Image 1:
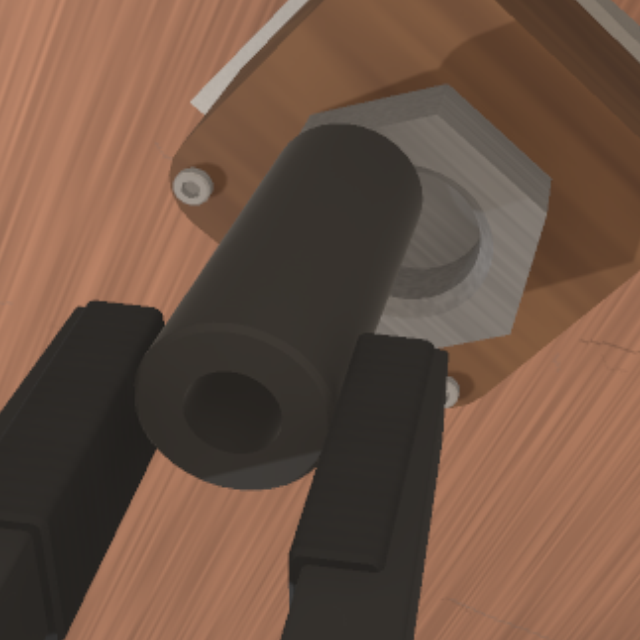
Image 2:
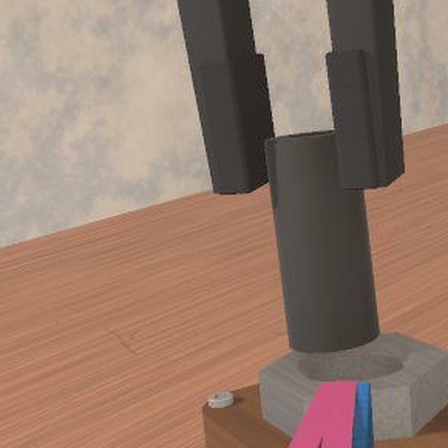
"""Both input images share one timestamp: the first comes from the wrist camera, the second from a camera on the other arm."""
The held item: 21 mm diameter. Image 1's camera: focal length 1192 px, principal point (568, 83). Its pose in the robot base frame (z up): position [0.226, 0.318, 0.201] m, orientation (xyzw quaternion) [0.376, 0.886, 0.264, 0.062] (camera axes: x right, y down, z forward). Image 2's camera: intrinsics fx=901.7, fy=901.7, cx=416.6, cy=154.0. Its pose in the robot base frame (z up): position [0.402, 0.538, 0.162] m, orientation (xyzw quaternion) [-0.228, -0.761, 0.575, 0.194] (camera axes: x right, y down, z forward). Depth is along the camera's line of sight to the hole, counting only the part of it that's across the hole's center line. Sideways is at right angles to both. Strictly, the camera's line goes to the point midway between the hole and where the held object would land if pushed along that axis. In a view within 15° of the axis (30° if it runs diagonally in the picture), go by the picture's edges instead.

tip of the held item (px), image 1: (347, 192)
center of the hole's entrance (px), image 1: (404, 243)
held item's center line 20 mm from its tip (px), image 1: (306, 270)
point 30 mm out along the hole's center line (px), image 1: (360, 373)
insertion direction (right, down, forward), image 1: [0.05, -0.39, 0.92]
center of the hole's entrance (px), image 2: (355, 361)
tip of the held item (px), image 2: (334, 338)
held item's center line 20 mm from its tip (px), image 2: (324, 252)
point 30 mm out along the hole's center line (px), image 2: (343, 226)
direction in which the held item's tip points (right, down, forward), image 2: [0.11, 0.99, 0.10]
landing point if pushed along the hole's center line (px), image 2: (335, 348)
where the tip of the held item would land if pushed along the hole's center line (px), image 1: (351, 184)
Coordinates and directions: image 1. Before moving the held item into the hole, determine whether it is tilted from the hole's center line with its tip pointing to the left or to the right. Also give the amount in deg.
2° right
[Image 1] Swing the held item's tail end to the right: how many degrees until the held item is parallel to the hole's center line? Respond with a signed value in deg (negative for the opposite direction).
2
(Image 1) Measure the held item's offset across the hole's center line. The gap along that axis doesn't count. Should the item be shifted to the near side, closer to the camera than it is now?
No
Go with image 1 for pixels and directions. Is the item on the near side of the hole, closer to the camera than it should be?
Yes
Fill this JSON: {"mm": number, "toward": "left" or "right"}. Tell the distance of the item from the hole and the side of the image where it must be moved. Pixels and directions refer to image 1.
{"mm": 9.9, "toward": "right"}
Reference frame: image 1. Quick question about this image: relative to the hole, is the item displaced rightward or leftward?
It's displaced leftward.
